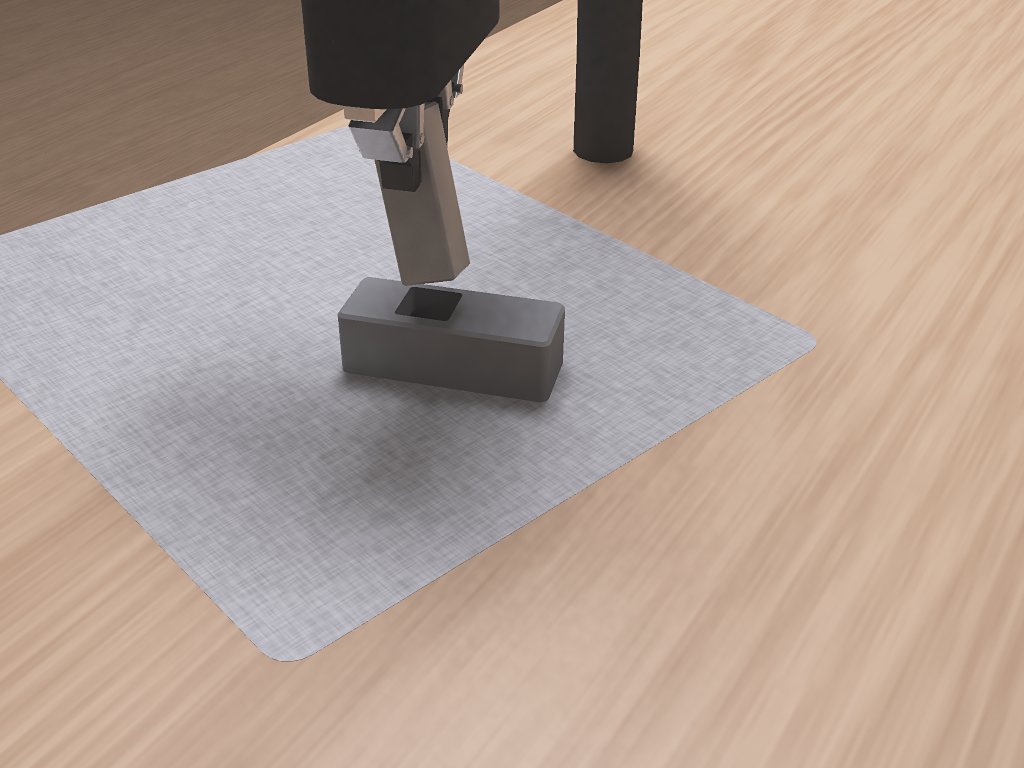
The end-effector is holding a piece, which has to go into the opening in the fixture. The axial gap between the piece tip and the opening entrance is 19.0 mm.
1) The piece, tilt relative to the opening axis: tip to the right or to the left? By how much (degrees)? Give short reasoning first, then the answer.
Tip at x=437, y=276
30 mm back along its center line: x=423, y=212
If it were straight, that would be at x=435, y=217
The difference has a component of 11.4 px to the left
At about 2.23 px/mm, that's 11.4 / 2.23 = 5.1 mm
Its upper end leans asin(5.1 / 30) = 10° that way, so its tip points to the right
So: right, 10 degrees
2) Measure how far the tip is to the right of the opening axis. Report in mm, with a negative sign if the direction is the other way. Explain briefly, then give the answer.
Tip at x=437, y=276, opening at x=429, y=303
Gap along the axis ≈ 19.0 mm
Pushed straight in, it lands at x=438, y=311
Its miss has a component of 8.8 px to the right
Scale that way ≈ 2.12 px/mm
Offset = 8.8 / 2.12 = 4.2 mm
So: 4.2
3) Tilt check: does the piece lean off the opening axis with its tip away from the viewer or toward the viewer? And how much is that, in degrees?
toward, 16 degrees
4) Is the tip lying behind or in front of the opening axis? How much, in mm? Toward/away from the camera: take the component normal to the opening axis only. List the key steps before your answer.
Tip at x=437, y=276, opening at x=429, y=303
Gap along the axis ≈ 19.0 mm
Pushed straight in, it lands at x=438, y=311
Its miss has a component of 8.1 px toward the viewer
Scale that way ≈ 1.09 px/mm
Offset = 8.1 / 1.09 = 7.4 mm
So: in front, 7.4 mm
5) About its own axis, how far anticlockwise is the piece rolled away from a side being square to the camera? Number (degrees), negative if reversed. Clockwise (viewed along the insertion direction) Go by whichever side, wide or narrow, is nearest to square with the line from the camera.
-22
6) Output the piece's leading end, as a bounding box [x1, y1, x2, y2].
[404, 266, 468, 286]
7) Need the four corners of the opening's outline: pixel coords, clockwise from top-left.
x=411, y=286, x=463, y=293, x=447, y=321, x=393, y=313
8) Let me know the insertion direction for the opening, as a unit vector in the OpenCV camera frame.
[-0.01, 0.82, 0.58]
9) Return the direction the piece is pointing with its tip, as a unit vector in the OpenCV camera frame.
[0.18, 0.93, 0.33]
